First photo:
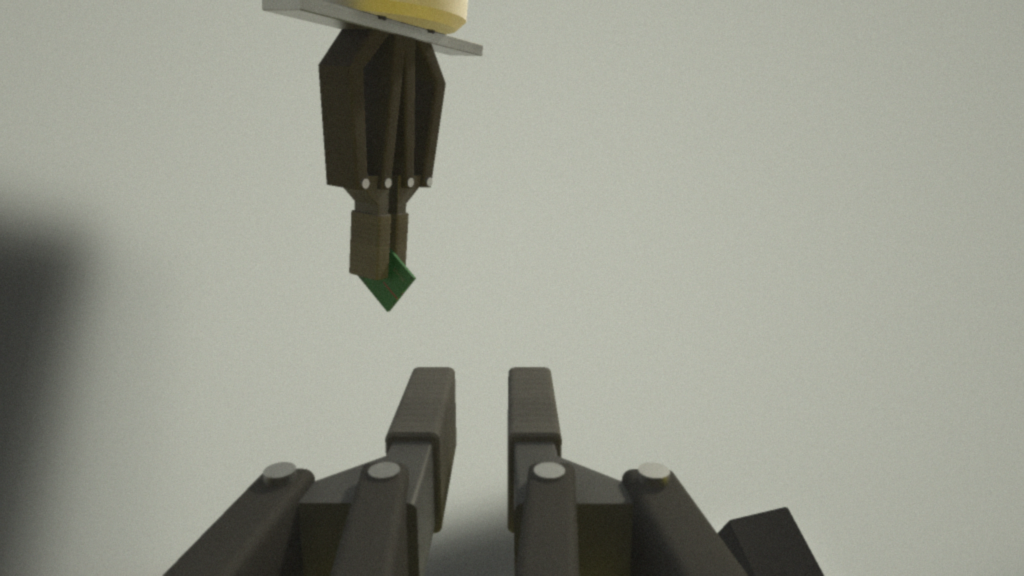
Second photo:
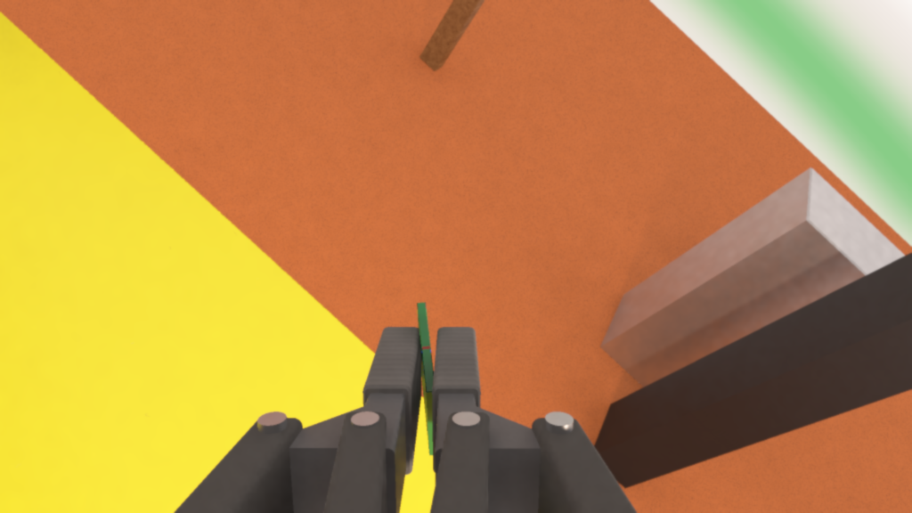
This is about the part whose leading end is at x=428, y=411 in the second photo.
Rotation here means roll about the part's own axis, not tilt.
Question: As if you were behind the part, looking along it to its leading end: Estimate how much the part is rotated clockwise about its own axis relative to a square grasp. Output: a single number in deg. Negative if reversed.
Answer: -7.3
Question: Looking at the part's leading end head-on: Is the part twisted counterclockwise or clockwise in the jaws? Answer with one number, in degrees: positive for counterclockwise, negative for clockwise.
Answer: -7.3
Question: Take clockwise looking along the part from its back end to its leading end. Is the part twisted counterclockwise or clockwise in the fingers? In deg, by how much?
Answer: 7.3° counterclockwise
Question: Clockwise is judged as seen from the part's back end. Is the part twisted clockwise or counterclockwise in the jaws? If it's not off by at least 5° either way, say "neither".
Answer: Counterclockwise
